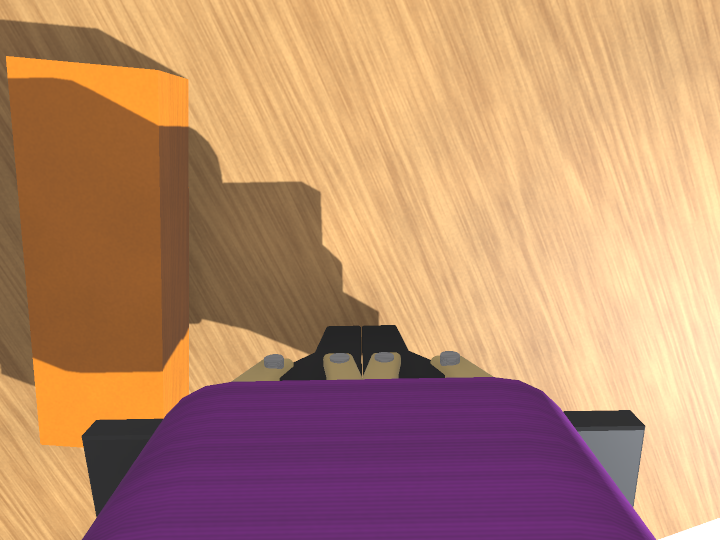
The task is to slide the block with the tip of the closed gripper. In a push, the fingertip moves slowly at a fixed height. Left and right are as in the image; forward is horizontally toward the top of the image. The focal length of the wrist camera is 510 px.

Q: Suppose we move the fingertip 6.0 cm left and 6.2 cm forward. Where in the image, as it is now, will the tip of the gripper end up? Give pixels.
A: (127, 124)

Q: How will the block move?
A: It slides, and turns counterclockwise by about 30° (seen from above).

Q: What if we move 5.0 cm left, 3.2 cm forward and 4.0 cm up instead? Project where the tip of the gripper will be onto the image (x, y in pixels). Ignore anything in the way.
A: (106, 283)

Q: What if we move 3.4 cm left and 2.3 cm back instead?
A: (246, 421)

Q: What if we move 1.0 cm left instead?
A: (325, 348)
